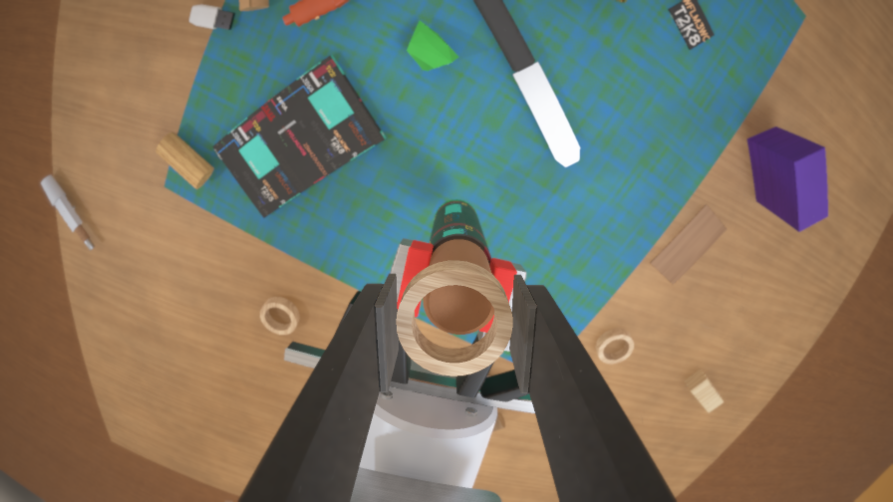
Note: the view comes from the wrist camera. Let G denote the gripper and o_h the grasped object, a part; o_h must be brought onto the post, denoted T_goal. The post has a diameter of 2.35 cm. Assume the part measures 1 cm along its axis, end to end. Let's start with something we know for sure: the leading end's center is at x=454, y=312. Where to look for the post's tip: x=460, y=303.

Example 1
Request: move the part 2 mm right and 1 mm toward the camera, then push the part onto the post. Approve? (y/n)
Yes. It's already straight, so go ahead.

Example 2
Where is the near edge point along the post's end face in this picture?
x=459, y=273

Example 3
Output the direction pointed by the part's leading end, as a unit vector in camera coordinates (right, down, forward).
[0.01, -0.25, 0.97]

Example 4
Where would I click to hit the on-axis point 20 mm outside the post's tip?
x=461, y=330

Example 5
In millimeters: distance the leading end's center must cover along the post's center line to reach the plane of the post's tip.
4 mm

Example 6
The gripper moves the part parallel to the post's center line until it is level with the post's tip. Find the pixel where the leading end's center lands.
x=454, y=307
